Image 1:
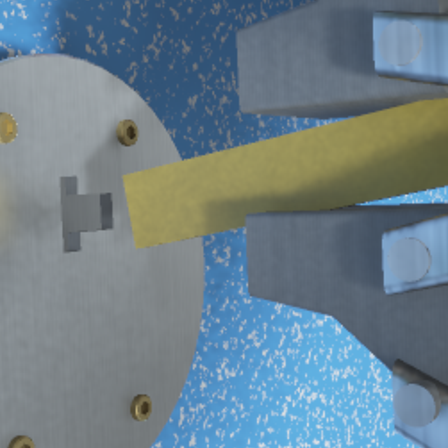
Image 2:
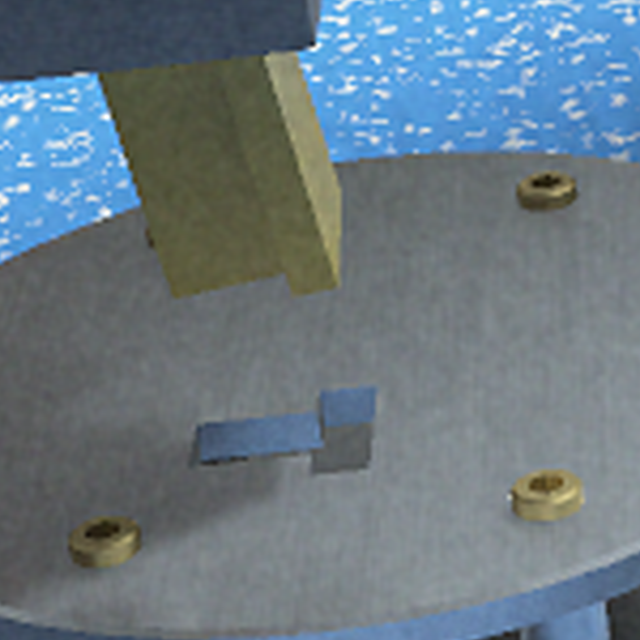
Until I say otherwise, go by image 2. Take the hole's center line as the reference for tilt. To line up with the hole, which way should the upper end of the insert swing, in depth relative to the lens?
Away from the lens
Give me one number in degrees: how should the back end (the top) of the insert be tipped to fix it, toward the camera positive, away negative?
-8°
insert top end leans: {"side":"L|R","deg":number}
{"side":"L","deg":9}
